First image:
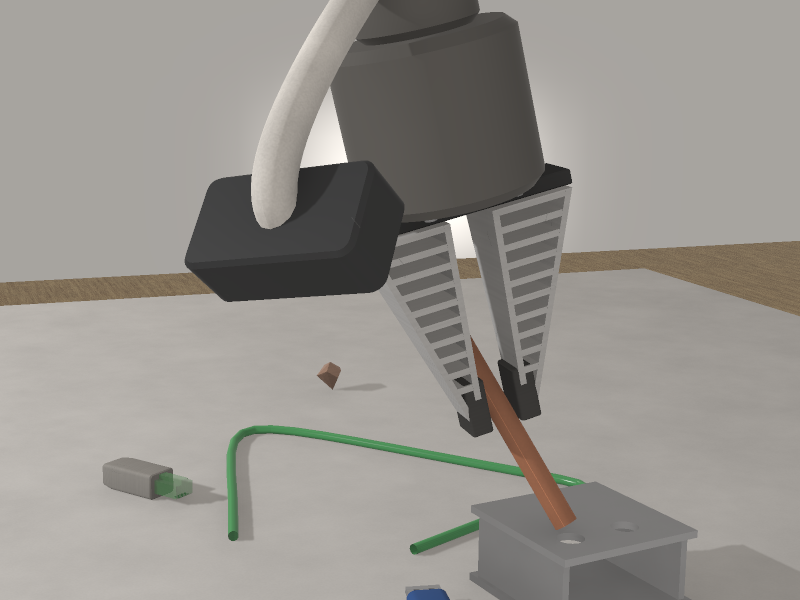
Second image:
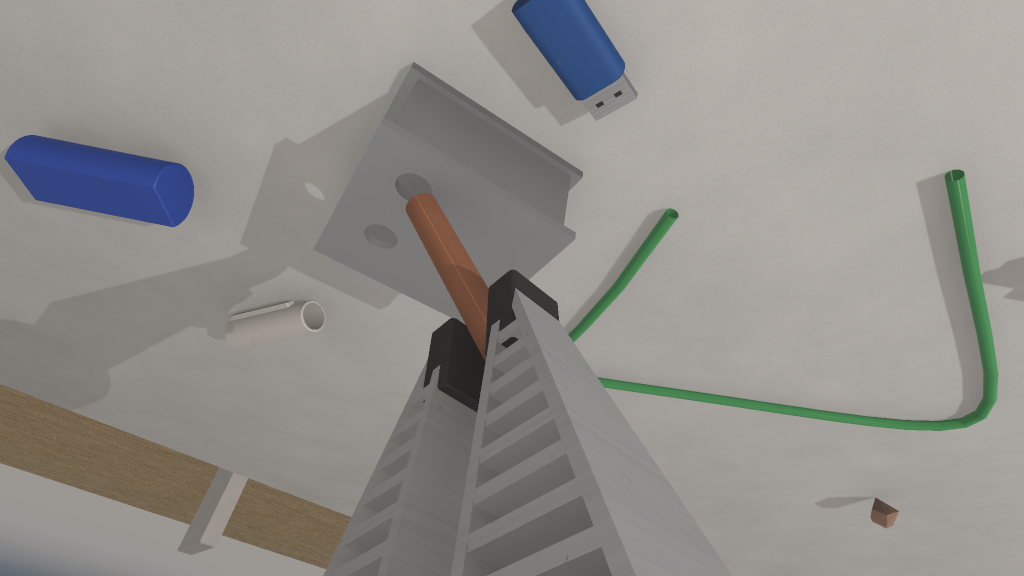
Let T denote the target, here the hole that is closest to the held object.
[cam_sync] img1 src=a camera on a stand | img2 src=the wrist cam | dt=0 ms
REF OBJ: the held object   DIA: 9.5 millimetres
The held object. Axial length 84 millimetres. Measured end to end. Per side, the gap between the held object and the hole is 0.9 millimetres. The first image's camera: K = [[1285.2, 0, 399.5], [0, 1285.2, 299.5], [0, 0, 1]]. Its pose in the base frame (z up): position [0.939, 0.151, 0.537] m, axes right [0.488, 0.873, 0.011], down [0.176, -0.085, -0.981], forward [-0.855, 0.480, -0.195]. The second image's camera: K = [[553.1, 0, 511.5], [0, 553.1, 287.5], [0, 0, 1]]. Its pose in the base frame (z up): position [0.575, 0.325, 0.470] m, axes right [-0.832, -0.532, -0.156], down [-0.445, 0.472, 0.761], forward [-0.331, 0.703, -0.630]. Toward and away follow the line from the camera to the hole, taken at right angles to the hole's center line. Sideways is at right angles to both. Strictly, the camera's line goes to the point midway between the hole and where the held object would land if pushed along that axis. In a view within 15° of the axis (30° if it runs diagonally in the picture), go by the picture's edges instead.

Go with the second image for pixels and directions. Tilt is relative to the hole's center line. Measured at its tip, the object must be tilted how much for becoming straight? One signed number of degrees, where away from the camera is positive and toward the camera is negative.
-16°
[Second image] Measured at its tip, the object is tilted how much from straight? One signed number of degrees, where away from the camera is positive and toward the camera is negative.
+16°
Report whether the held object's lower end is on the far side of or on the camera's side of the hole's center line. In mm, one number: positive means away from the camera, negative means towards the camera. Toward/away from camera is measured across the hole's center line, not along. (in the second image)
1.3
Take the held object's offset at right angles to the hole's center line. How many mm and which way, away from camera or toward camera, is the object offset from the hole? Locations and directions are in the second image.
1.3 mm away from the camera.
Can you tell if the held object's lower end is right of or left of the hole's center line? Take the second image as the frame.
right
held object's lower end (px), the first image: (566, 524)
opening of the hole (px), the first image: (570, 538)
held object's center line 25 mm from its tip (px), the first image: (533, 468)
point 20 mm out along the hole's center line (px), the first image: (572, 489)
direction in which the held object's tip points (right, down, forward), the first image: [0.50, 0.86, -0.09]
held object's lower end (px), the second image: (421, 206)
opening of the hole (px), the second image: (413, 188)
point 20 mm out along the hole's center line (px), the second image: (394, 235)
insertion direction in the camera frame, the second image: [0.16, -0.76, 0.63]
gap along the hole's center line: 4.3 mm
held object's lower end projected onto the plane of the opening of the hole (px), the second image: (424, 196)
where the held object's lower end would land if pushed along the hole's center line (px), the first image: (565, 534)
